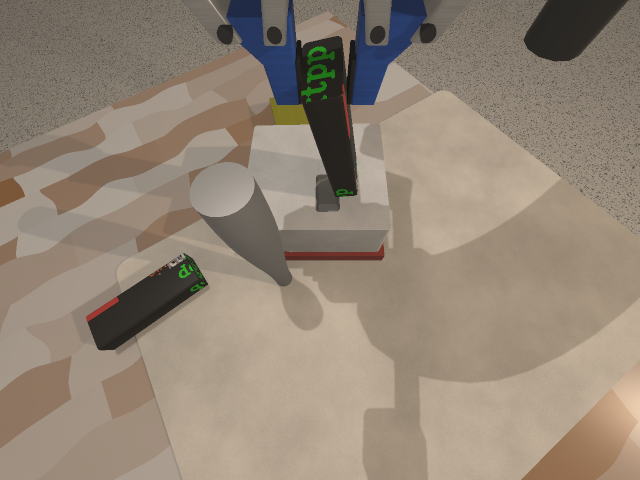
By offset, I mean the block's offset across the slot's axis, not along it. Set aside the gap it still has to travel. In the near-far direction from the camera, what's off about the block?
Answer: It's too far from the camera.
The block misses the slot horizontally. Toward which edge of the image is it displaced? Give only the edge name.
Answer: right
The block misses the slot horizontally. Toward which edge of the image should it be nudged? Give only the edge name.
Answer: left
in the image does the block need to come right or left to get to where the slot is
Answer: left
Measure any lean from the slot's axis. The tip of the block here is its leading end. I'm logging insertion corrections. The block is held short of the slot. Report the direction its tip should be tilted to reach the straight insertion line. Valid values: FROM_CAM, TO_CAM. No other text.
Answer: TO_CAM
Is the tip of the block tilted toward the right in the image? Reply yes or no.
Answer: yes
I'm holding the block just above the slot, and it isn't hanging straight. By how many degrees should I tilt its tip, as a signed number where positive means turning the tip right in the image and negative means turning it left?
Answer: -10°
